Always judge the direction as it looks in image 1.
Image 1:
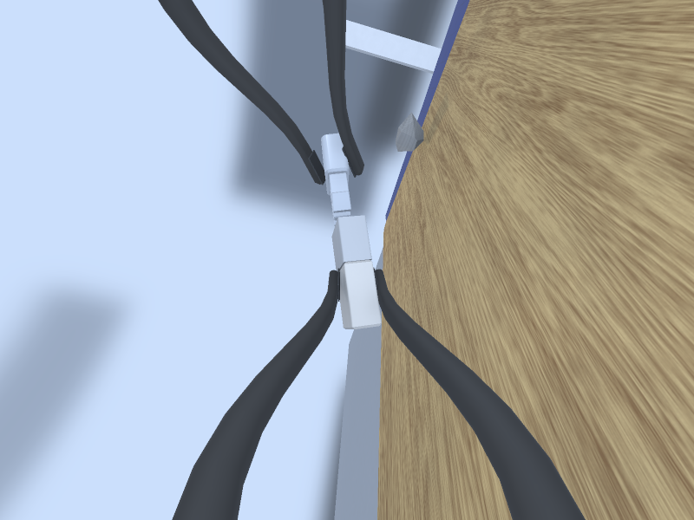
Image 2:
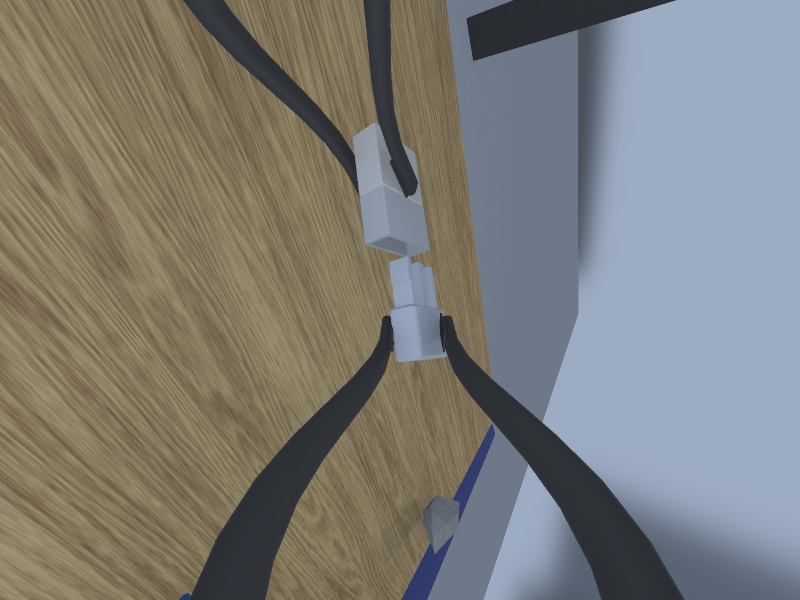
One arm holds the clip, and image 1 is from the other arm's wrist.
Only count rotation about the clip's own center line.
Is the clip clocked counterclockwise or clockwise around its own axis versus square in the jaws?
clockwise
